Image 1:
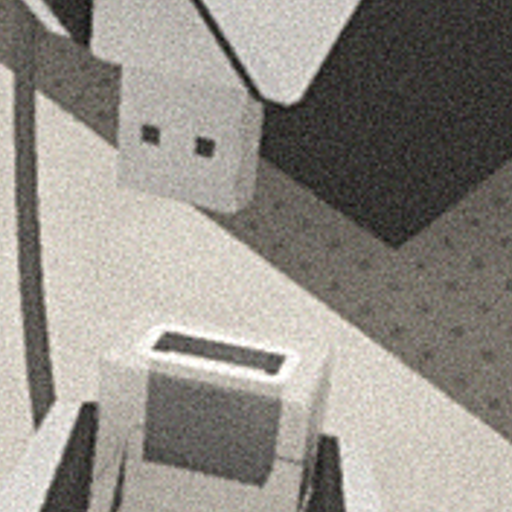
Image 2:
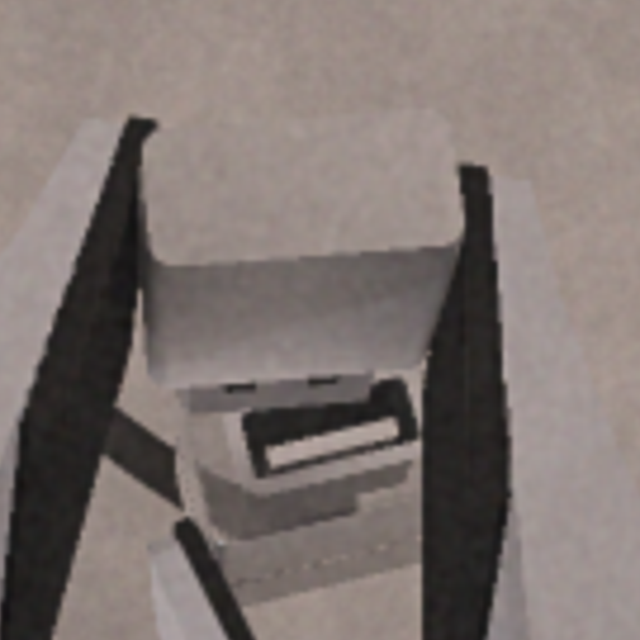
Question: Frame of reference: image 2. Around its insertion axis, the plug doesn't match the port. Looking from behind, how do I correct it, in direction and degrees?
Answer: Counter-clockwise by 9°
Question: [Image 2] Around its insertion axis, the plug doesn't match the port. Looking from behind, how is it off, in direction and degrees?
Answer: Clockwise by 9°
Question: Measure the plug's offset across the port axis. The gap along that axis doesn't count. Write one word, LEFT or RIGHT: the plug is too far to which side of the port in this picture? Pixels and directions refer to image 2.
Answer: LEFT
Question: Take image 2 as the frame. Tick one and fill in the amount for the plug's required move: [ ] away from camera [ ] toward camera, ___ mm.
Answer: Away from camera, 1.8 mm
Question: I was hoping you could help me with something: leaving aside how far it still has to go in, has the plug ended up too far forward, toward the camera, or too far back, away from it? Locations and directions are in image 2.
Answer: forward
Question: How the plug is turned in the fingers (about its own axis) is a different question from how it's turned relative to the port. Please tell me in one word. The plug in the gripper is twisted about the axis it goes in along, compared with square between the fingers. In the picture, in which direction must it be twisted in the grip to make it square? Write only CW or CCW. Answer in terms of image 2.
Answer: CW
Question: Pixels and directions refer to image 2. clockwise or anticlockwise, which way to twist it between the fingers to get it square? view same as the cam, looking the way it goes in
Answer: clockwise
